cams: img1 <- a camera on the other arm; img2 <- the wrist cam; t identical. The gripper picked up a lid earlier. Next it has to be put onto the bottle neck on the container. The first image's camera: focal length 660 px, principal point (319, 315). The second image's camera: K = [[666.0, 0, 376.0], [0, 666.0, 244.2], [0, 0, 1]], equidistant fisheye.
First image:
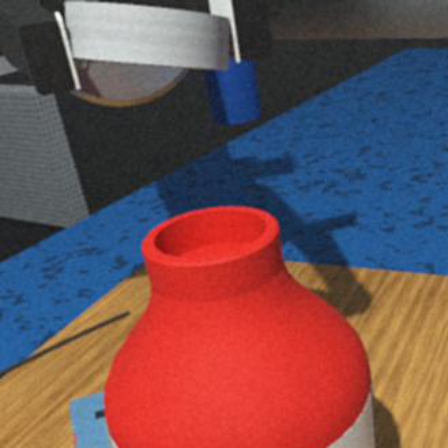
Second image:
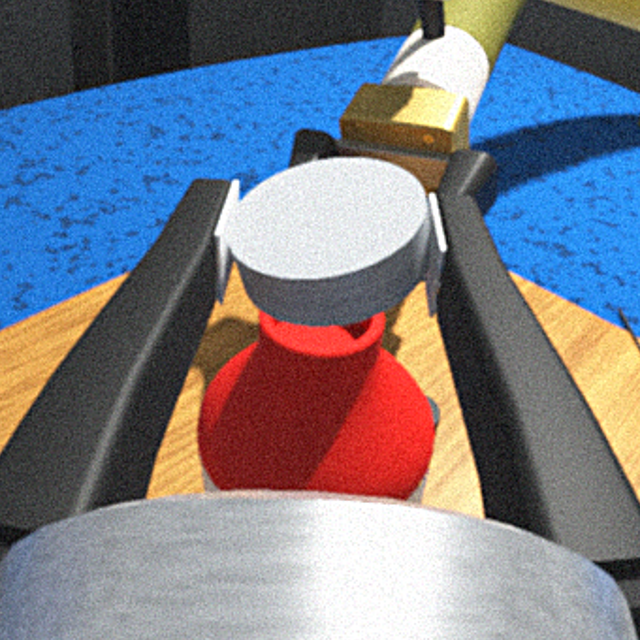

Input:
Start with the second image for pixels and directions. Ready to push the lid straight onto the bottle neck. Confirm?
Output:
Not yet. Tilt the lid's tail end 13° right and 6° away from the camera, pivoting on its bottom. Move the lid 0.003 m left and 0.031 m away from the camera. Then push it straight on.

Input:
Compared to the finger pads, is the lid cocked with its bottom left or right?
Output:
Right
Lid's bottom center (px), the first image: (150, 63)
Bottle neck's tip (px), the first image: (210, 232)
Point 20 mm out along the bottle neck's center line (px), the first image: (196, 160)
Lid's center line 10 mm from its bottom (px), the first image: (149, 24)
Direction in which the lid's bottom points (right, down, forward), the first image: [-0.08, 0.93, 0.36]
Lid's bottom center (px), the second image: (335, 259)
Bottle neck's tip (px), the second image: (321, 313)
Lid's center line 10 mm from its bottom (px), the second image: (327, 223)
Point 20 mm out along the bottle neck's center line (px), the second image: (325, 256)
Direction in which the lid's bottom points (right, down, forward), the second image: [0.13, 0.78, 0.62]
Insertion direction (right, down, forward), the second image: [-0.09, 0.84, 0.53]
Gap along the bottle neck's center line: 0.040 m
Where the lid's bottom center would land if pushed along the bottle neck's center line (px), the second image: (327, 387)
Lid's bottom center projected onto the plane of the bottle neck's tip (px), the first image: (179, 198)

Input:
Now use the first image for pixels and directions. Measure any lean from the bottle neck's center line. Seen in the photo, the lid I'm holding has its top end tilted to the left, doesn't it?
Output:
No

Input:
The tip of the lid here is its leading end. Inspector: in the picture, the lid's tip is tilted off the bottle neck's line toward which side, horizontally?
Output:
Left
